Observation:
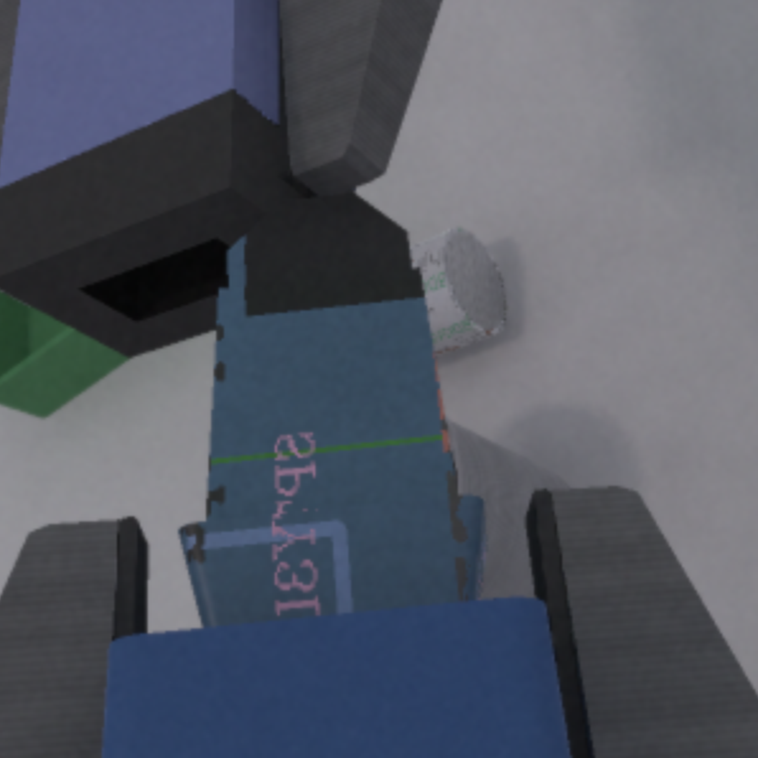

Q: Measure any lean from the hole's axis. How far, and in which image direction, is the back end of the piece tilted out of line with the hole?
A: 1.8° to the right
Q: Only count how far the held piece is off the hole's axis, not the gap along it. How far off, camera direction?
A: 14.8 mm too close to the camera.
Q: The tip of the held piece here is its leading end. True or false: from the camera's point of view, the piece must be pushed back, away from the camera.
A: True
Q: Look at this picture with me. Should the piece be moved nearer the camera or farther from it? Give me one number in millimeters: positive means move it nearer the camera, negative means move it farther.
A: -14.8 mm
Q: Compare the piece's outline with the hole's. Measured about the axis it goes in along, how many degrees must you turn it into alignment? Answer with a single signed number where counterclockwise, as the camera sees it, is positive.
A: +26.0 degrees
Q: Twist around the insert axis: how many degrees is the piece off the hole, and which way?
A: 26.0°, clockwise
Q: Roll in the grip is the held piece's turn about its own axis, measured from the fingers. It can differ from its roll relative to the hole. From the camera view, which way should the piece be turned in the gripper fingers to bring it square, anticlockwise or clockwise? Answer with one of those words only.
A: clockwise
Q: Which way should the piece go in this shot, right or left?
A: It should go left.
